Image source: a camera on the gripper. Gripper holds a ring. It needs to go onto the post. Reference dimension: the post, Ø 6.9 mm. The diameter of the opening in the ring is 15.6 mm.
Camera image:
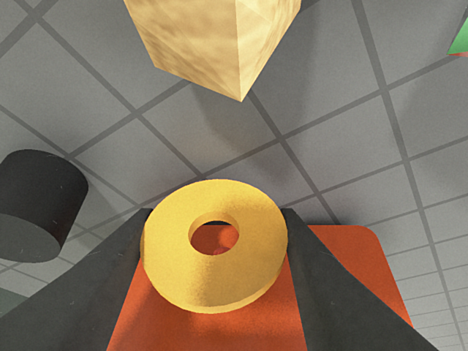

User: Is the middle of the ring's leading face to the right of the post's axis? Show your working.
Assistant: Leading end at (215, 240), post at (223, 253)
Gap along the axis ≈ 1.0 mm
Pushed straight on, it lands at (215, 242)
Its miss has a component of 7.3 px to the left
Scale that way ≈ 3.22 px/mm
Offset = 7.3 / 3.22 = 2.3 mm
=> no
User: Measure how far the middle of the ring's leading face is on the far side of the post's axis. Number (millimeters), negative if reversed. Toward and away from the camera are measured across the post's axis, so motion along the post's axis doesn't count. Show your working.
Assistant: Leading end at (215, 240), post at (223, 253)
Gap along the axis ≈ 1.0 mm
Pushed straight on, it lands at (215, 242)
Its miss has a component of 11.8 px further from the camera
Scale that way ≈ 2.84 px/mm
Offset = 11.8 / 2.84 = 4.2 mm
=> 4.2
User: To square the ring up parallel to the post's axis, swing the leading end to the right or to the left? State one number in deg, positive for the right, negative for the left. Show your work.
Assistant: Leading end at (215, 240)
10 mm back along its center line: (212, 222)
If it were straight, that would be at (213, 222)
The difference has a component of 1.4 px to the left
At about 3.47 px/mm, that's 1.4 / 3.47 = 0.4 mm
Its back end leans asin(0.4 / 10) = 2° that way, so its leading end points to the right
=> -2
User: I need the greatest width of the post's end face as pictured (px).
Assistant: 12
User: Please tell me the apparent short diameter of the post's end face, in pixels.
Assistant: 11
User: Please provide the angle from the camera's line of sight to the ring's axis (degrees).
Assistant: 32
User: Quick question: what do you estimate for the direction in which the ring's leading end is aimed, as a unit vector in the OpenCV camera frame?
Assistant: [0.04, 0.70, 0.71]
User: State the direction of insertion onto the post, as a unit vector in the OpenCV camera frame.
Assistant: [0.00, 0.70, 0.71]
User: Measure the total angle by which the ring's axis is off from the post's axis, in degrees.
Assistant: 2
